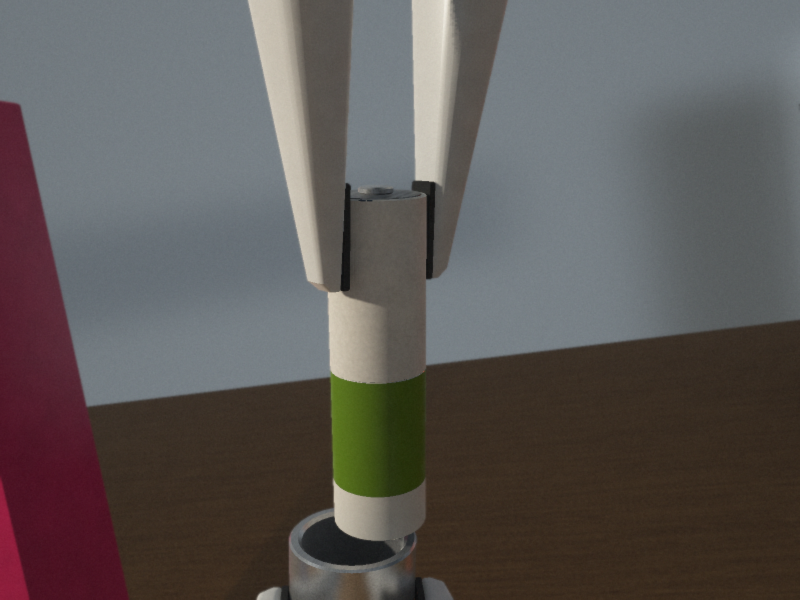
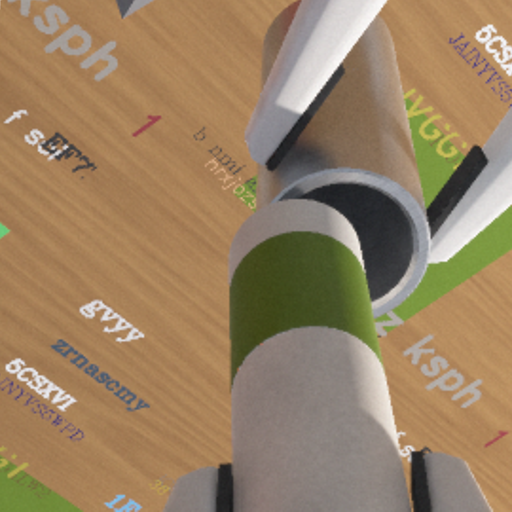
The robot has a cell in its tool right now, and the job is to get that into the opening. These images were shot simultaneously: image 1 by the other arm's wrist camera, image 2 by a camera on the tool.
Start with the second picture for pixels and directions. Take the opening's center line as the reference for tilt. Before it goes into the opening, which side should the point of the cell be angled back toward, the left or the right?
It should be angled back toward the right.
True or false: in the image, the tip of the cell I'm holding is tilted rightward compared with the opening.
False
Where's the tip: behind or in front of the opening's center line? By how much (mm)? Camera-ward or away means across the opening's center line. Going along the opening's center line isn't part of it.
in front, 0.3 mm
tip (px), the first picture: (380, 517)
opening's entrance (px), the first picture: (353, 535)
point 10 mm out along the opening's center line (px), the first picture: (353, 488)
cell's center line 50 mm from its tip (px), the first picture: (377, 274)
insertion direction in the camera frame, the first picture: [-0.02, 0.98, 0.20]
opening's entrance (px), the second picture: (343, 249)
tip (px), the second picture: (294, 256)
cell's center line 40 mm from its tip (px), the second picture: (313, 437)
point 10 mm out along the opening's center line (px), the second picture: (345, 288)
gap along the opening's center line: 1.7 mm
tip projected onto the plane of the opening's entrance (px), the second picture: (294, 250)
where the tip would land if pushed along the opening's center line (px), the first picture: (380, 524)
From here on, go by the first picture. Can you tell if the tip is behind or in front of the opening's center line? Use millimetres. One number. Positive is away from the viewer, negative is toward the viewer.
4.1
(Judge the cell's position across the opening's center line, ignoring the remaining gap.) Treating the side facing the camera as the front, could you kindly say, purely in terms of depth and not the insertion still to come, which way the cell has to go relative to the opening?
Toward the front
